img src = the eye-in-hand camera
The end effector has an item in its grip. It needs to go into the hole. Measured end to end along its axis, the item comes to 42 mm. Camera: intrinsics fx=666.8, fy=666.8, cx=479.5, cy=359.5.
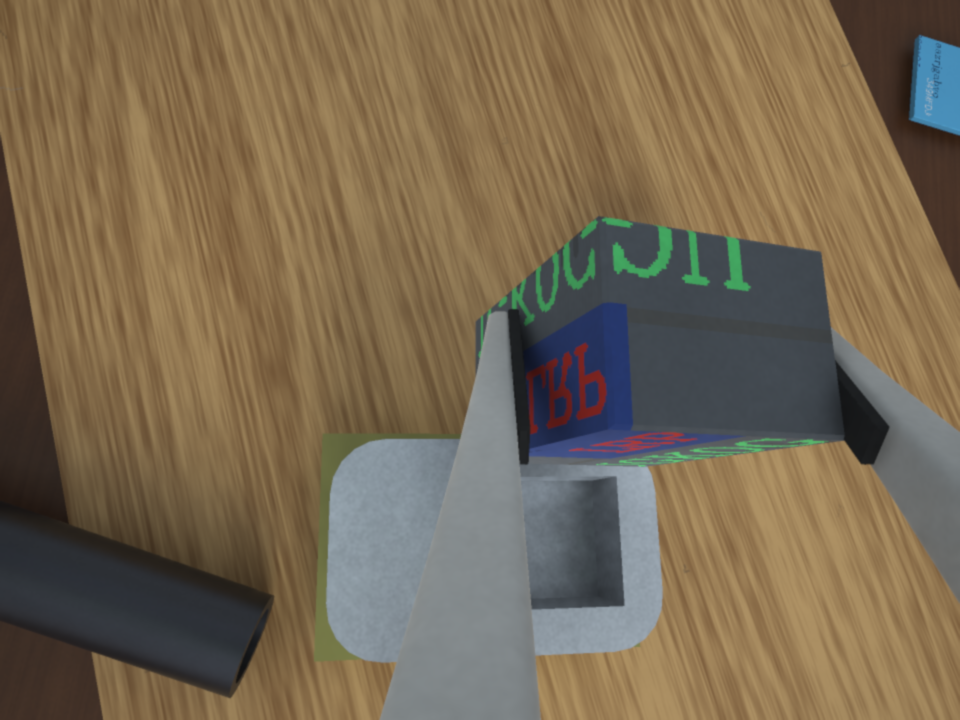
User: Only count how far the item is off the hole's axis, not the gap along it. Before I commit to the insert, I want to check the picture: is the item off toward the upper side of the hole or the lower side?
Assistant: It's off toward the upper side in the picture.
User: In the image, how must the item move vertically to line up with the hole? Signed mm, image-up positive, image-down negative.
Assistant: -24.0 mm
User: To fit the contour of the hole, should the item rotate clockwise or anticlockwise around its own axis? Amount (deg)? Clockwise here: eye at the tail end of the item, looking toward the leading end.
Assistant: 1° anticlockwise
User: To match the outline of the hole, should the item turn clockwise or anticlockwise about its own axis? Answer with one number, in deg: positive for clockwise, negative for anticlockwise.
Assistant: -1
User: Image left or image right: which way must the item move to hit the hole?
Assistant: Image right
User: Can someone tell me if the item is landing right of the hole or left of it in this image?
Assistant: It's landing left of it.
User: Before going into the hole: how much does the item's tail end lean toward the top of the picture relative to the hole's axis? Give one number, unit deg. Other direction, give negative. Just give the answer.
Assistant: 0
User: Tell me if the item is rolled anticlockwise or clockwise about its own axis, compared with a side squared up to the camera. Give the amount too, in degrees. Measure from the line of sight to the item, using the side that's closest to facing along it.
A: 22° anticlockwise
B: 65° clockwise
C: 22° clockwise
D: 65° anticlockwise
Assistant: C
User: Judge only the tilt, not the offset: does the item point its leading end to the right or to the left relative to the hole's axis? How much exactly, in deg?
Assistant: 11° left
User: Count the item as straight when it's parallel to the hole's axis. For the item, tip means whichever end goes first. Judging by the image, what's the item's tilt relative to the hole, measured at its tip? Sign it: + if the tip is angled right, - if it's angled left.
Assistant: -11°
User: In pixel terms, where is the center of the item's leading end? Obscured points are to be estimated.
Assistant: [560, 396]
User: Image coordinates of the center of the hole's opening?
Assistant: [540, 541]
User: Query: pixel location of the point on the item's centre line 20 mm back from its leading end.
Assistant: [622, 371]
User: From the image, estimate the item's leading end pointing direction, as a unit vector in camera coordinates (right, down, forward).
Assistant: [-0.32, 0.22, 0.92]
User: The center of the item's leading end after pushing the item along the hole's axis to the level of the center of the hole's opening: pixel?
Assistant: [533, 414]
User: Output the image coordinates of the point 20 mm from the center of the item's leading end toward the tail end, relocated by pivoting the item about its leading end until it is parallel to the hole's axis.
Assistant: [597, 370]
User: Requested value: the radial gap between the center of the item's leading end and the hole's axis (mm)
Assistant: 24.0
